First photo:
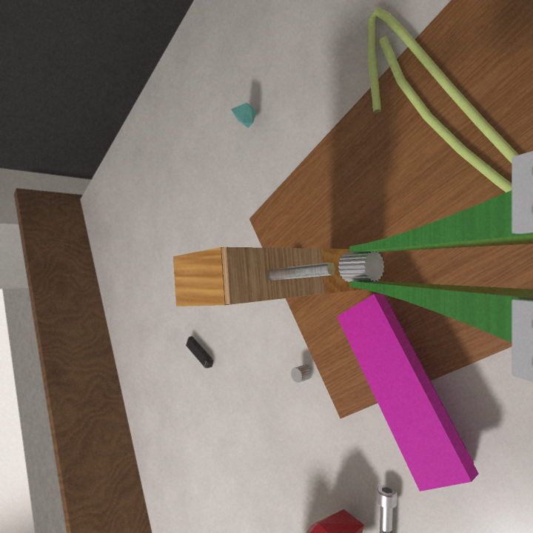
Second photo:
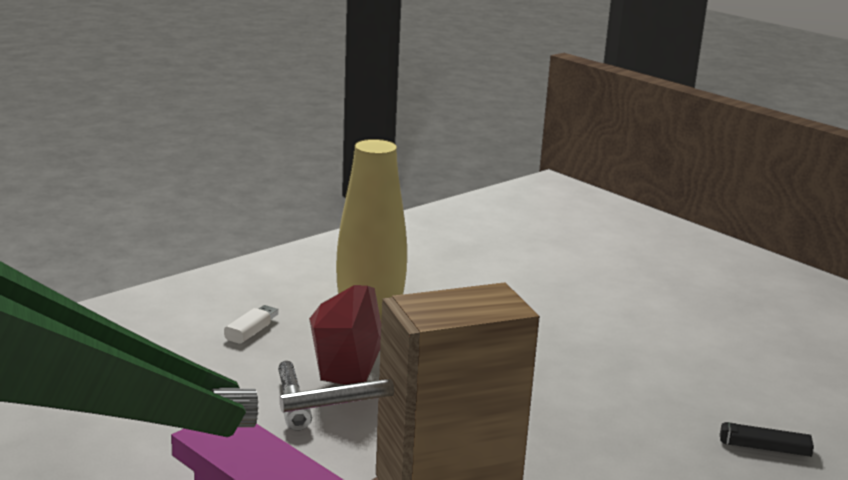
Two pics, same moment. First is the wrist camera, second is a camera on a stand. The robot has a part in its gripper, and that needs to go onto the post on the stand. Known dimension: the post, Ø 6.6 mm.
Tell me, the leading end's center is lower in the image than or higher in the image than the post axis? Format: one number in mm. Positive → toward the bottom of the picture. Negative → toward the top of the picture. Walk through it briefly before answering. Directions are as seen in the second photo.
Leading end at (254, 407), post at (281, 403)
Gap along the axis ≈ 10.2 mm
Pushed straight on, it lands at (281, 403)
Its miss has a component of 0.0 px toward the bottom of the picture
Scale that way ≈ 2.69 px/mm
Offset = 0.0 / 2.69 = 0.0 mm
Answer: 0.0

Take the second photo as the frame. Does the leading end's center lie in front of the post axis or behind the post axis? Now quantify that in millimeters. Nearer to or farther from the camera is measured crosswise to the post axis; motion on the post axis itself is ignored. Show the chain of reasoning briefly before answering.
The second photo: leading end at (254, 407), post at (281, 403)
The first photo: leading end at (348, 267), post at (331, 268)
Let g be the gap along the axis, d the offset away from the second photo's camera, and s the offset downward in the second photo
s ≈ 0.0 mm
In the second photo it looks 10.0 mm out along the axis: 0.98 g + 0.21 d = 10.0
In the first photo it looks 0.0 mm across the axis (down is positive): 0.86 d - 0.5 s = 0.0
Solving: g = 10.2 mm, d = 0.0 mm
Answer: 0.0 mm

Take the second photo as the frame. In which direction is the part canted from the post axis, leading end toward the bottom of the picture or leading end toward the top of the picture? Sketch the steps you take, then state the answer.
Leading end at (254, 407)
10 mm back along its center line: (227, 408)
If it were straight, that would be at (227, 411)
The difference has a component of 3.8 px toward the top of the picture
At about 2.74 px/mm, that's 3.8 / 2.74 = 1.4 mm
Its back end leans asin(1.4 / 10) = 8° that way, so its leading end points toward the bottom of the picture
Answer: Down
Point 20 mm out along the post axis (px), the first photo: (365, 265)
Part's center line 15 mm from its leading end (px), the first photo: (373, 266)
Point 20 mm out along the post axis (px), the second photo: (228, 411)
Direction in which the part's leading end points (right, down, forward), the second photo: [0.94, 0.05, 0.35]
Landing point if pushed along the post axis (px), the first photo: (331, 268)

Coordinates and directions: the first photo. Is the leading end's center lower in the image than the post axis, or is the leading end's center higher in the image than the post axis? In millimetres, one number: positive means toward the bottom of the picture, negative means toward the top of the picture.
0.0

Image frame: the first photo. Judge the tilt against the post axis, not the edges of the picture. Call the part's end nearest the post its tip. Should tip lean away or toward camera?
toward

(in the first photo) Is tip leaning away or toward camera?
away

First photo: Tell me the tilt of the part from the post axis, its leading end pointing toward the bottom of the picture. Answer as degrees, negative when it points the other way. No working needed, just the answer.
-3

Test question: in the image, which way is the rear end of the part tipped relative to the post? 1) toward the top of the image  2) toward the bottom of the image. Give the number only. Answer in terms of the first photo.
2
